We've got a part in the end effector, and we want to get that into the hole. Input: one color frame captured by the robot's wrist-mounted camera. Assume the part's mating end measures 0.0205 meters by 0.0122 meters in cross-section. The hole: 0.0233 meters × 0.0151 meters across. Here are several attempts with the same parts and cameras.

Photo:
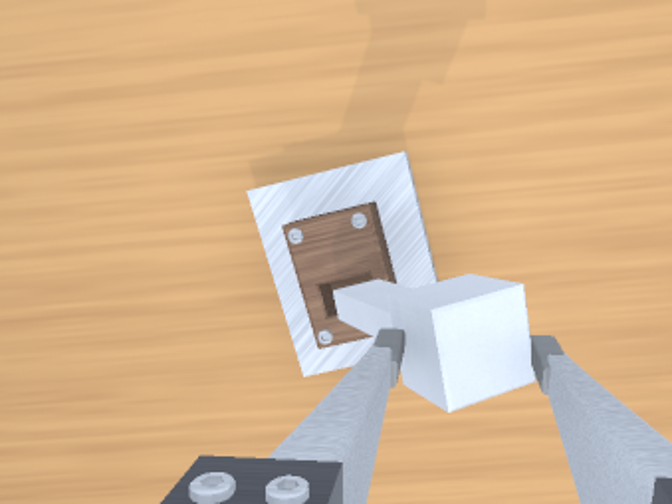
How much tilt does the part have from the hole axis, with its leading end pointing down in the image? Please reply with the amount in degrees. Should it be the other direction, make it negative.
4

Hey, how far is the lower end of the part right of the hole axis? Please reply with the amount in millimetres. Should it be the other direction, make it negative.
6.4

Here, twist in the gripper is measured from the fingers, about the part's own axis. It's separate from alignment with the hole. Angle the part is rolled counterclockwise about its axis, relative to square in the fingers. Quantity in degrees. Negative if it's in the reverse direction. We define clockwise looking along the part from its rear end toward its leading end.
13

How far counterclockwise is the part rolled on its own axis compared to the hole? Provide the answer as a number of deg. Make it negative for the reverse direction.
-4

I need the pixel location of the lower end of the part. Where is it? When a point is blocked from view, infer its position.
(358, 298)

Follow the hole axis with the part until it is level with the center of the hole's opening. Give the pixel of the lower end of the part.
(362, 292)

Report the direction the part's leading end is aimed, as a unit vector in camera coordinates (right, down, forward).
[-0.44, -0.16, 0.88]

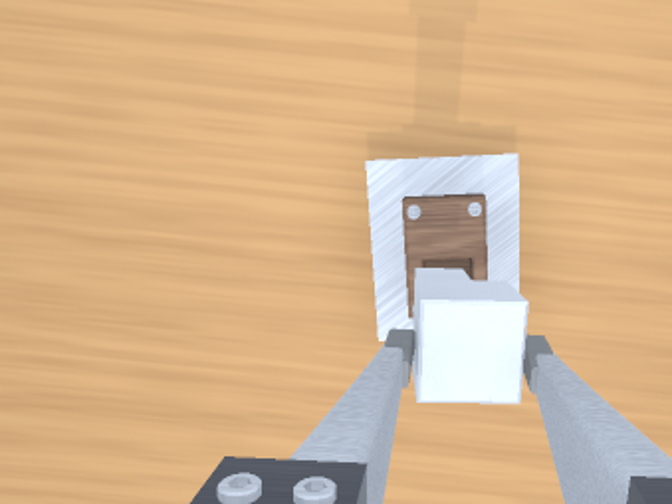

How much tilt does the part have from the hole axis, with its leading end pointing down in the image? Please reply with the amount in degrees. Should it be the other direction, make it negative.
1

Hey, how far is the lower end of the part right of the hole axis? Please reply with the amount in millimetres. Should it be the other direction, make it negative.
-4.8

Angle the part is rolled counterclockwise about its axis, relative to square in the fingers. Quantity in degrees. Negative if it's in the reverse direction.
0

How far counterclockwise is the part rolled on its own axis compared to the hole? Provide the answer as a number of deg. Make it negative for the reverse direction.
-5

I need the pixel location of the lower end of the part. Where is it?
(438, 282)

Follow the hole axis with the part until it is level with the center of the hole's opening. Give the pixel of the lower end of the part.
(438, 269)

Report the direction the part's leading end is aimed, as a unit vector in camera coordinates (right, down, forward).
[-0.08, -0.25, 0.97]

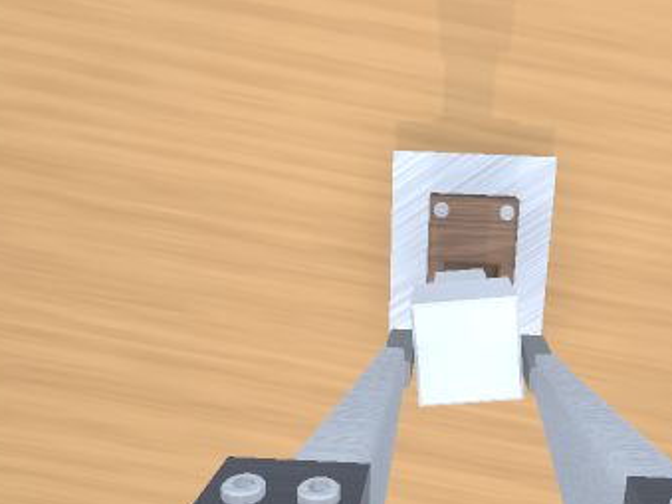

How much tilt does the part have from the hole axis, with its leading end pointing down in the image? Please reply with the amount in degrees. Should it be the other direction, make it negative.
2

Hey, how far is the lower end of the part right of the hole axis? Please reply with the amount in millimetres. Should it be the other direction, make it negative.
-5.3

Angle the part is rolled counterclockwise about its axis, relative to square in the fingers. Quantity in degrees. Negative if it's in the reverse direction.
7

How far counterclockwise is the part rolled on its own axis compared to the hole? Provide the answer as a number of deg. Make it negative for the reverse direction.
7

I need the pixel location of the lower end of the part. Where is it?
(460, 284)

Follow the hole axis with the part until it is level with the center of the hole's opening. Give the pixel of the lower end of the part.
(459, 279)

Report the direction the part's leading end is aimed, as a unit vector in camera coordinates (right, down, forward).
[0.02, -0.24, 0.97]

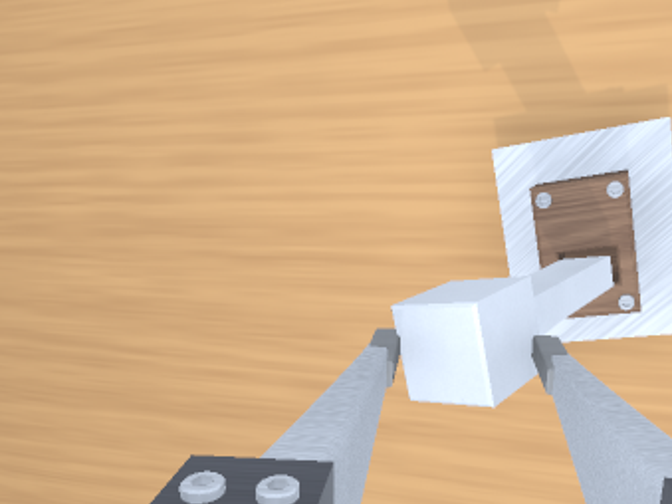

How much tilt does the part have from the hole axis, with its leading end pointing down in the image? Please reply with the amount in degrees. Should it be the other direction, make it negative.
-2

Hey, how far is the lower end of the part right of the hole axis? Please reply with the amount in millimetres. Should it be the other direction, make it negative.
-0.1

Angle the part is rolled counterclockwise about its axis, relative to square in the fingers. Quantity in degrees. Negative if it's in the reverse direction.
15

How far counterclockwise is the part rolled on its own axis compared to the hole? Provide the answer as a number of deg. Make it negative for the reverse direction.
1

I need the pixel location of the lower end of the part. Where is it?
(587, 272)

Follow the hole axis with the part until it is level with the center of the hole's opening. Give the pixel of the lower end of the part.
(588, 267)

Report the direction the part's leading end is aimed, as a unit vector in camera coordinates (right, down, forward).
[0.58, -0.28, 0.77]

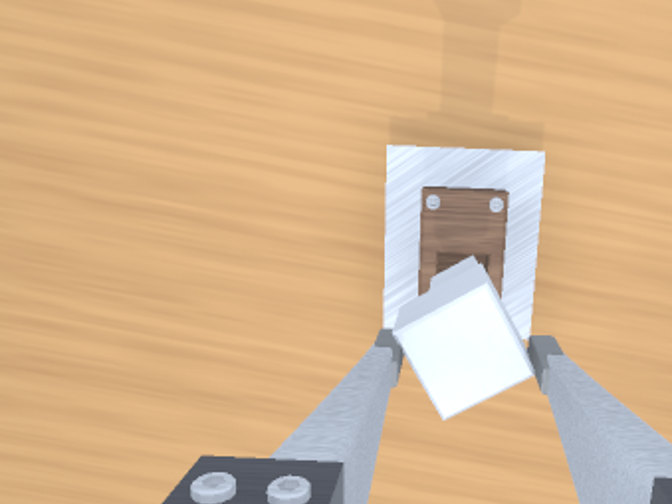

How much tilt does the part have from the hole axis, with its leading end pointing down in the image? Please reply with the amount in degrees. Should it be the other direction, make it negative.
0

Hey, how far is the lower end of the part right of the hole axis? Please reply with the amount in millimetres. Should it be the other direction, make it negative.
-2.0

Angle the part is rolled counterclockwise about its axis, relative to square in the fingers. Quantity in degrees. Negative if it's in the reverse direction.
31

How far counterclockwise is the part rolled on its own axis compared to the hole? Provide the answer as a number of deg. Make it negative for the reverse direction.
31

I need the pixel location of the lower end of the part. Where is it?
(458, 278)

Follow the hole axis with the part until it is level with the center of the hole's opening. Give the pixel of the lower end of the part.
(458, 270)

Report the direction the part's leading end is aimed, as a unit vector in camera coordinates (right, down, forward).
[0.02, -0.27, 0.96]

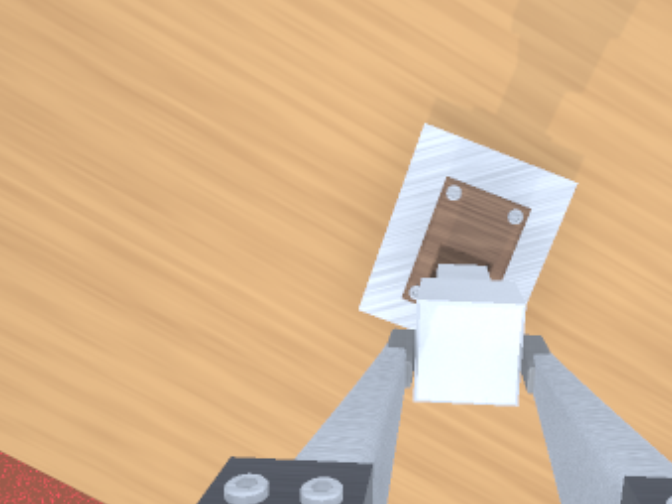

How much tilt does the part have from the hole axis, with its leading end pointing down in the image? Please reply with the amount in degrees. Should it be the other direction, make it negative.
-2

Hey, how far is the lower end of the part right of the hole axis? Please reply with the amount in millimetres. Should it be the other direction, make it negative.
0.5

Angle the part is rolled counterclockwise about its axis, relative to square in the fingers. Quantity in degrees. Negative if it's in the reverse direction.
0

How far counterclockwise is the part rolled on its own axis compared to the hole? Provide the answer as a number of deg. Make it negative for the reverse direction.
18

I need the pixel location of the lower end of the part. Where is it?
(461, 278)

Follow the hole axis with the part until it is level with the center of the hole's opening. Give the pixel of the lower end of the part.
(461, 275)

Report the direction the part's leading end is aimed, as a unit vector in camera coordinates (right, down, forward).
[0.02, -0.27, 0.96]

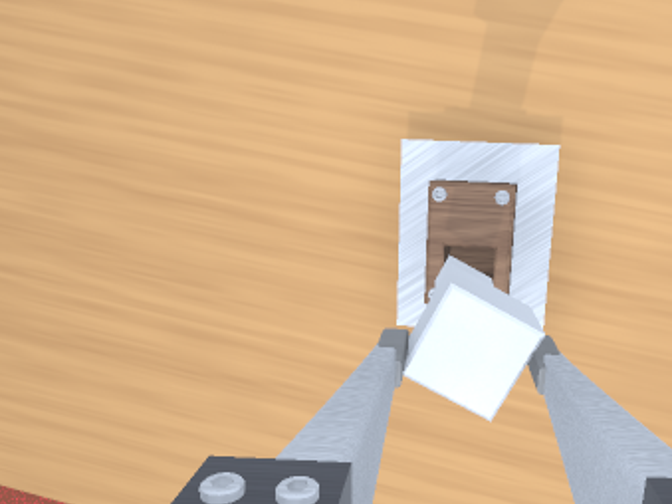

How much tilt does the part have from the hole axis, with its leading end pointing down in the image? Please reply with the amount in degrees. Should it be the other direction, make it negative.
-1

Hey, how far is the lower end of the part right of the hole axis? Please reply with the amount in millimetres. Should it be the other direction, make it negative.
0.0

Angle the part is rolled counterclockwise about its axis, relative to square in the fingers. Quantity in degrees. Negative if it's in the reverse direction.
-27

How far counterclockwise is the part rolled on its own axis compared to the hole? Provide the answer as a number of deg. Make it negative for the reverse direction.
-27

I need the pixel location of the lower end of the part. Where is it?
(463, 278)

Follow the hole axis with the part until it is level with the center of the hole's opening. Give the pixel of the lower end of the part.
(468, 270)

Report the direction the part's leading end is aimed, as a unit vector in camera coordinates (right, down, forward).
[0.02, -0.27, 0.96]

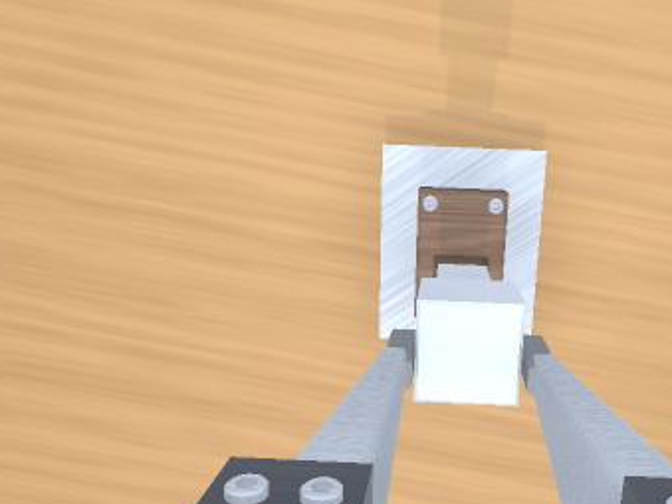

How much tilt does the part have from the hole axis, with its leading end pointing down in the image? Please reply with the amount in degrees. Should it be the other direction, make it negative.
0

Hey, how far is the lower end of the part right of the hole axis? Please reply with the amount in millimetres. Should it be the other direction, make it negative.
0.0

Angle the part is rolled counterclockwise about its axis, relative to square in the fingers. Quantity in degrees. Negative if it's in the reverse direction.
0

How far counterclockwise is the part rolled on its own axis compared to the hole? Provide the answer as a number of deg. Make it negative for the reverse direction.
0

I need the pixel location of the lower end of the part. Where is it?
(461, 278)

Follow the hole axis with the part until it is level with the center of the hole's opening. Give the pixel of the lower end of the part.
(460, 274)

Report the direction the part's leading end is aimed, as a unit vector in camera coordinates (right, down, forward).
[0.02, -0.27, 0.96]
